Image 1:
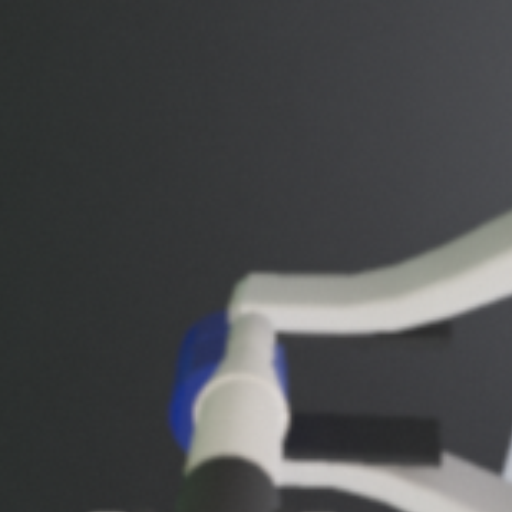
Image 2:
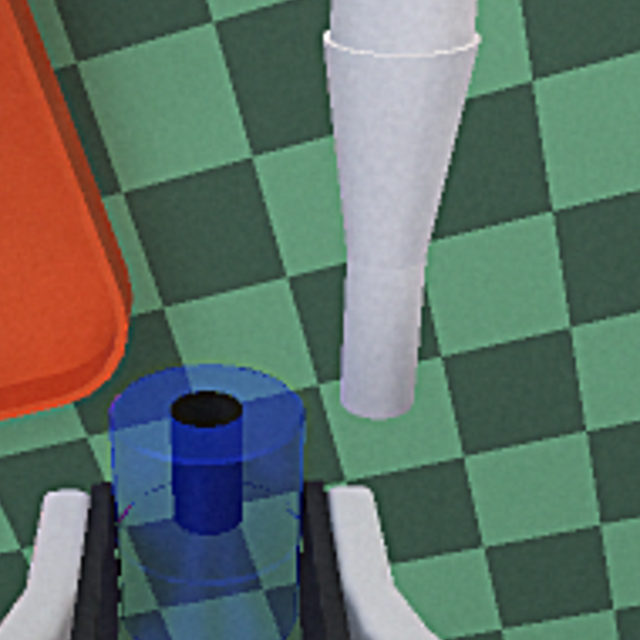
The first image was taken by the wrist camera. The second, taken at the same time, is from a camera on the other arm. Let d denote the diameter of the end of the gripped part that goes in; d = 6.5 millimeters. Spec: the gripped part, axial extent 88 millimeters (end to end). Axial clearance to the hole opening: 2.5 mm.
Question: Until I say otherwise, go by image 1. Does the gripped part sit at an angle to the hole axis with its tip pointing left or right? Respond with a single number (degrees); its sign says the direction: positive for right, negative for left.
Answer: 2

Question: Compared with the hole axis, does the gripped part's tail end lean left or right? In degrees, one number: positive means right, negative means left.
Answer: -2

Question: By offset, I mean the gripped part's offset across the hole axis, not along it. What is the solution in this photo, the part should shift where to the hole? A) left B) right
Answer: A

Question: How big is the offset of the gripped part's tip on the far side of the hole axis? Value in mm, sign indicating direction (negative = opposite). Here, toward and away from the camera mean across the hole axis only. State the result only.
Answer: -15.2

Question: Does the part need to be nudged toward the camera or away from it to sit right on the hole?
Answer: Away from it
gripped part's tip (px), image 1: (252, 331)
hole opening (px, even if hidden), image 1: (227, 417)
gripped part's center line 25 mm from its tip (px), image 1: (243, 398)
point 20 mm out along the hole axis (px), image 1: (223, 475)
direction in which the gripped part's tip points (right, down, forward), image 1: [0.12, -0.48, 0.87]
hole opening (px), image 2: (206, 408)
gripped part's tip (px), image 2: (376, 402)
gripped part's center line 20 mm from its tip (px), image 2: (391, 180)
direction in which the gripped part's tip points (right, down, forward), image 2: [0.02, 0.84, 0.55]
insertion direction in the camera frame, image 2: [0.03, 0.81, 0.58]
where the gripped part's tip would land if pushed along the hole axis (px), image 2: (374, 426)
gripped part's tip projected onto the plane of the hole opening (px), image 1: (252, 325)

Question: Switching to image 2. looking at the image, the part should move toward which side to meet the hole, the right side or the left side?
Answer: the left side
